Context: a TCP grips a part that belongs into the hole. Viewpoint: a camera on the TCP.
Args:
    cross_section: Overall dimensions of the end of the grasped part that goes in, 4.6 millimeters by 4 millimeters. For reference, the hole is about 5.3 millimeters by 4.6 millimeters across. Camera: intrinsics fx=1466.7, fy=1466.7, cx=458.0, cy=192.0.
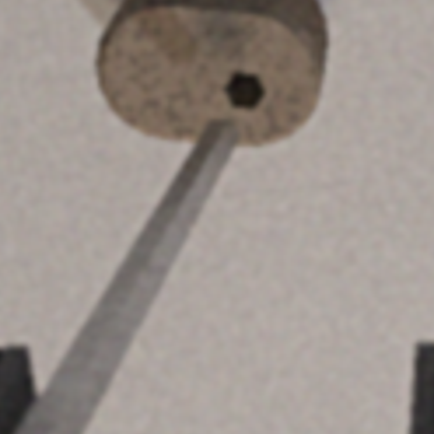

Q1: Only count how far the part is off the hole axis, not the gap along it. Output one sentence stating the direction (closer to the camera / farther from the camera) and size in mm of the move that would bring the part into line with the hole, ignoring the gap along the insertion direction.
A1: Move it 2.7 mm closer to the camera.
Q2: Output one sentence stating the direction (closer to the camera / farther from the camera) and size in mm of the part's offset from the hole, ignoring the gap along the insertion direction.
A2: The part is 2.7 mm farther from the camera.
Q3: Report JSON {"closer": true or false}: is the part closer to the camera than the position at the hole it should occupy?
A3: {"closer": false}
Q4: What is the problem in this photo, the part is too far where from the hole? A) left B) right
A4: A
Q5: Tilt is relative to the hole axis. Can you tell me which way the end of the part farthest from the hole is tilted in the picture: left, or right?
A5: Left
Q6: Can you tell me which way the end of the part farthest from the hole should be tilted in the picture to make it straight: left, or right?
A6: Right
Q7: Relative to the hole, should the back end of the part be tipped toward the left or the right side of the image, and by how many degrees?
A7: Toward the right side, 4 degrees
